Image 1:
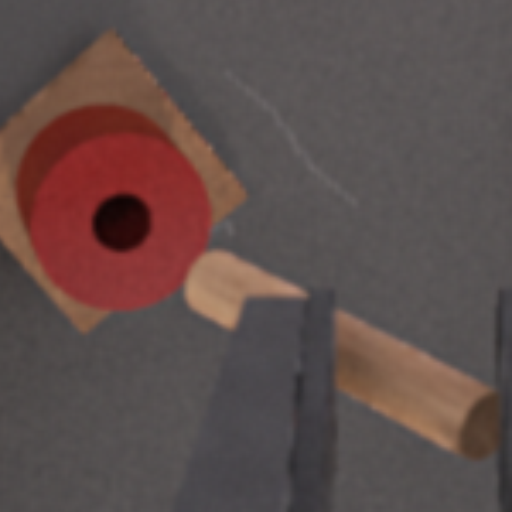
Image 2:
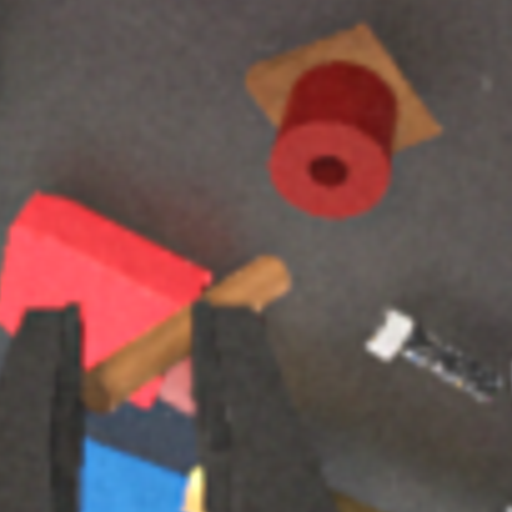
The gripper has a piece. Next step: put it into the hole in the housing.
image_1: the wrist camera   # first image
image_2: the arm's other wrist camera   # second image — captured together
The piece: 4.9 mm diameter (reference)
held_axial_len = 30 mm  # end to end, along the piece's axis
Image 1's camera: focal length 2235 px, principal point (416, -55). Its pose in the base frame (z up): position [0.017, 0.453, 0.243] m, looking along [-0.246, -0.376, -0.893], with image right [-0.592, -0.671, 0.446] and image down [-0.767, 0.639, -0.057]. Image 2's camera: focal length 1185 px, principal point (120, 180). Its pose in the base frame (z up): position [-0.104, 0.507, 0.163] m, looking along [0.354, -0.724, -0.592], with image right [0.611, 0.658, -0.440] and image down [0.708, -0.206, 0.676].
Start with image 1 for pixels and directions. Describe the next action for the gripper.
Tilt the piece's back end 28° to the left and 8° toward the top of the picture, pivoting on its tip. Shift the piece 4.0 mm to the left. Then guide it straight in.
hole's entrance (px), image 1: (122, 222)
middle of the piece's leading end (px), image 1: (210, 280)
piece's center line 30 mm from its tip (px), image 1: (483, 425)
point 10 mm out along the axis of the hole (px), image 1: (138, 250)
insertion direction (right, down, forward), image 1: [-0.26, -0.11, 0.96]
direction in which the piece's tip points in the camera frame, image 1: [-0.68, -0.22, 0.70]
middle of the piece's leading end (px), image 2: (272, 274)
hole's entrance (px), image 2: (328, 171)
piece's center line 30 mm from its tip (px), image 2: (94, 391)
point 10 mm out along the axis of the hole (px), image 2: (318, 219)
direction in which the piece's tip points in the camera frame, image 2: [0.68, -0.34, 0.65]
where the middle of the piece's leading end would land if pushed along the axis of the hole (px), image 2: (298, 167)
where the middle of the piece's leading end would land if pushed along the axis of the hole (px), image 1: (167, 219)
